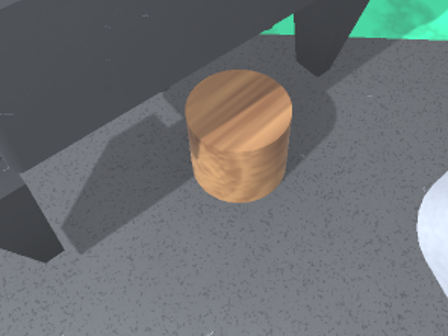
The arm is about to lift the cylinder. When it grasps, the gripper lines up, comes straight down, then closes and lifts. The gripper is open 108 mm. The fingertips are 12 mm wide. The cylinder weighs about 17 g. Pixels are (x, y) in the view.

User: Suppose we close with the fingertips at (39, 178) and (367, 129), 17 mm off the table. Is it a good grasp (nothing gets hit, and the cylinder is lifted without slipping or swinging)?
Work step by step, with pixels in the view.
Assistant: Way in: clear.
The fingers overlap it by 13 mm from their tips.
Width at the pads: 33 mm
Once gripped, the pads press on it head-on.
Weight: about 17 g
Center of mass: (239, 136), 6 mm horizontally from the middle of where it's gripped
The pads can hold that.
Answer: Yes.
